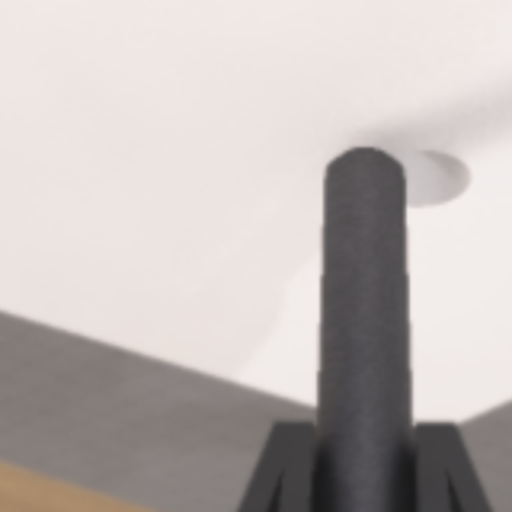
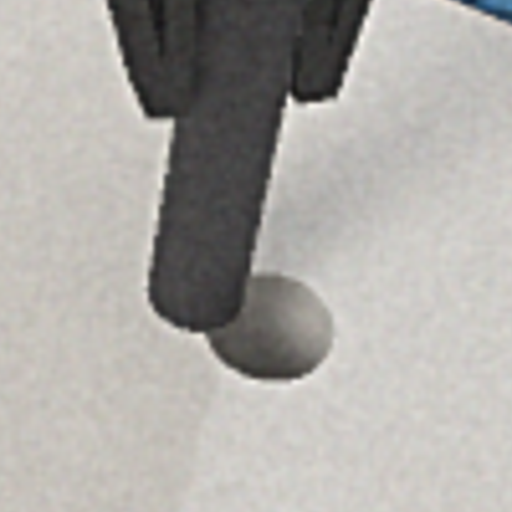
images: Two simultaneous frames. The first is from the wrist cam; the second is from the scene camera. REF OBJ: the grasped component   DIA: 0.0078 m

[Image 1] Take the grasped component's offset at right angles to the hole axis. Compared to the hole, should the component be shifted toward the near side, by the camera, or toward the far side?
Toward the far side, 3 mm.
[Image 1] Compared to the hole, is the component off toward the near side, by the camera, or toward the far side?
Toward the near side, 3 mm.
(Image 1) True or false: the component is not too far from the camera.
True
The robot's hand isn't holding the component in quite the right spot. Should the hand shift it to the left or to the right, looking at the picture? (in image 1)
It should shift it to the right.
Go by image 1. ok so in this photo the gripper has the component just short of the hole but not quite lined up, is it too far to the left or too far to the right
too far to the left
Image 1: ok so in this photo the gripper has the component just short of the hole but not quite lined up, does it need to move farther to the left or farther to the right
farther to the right
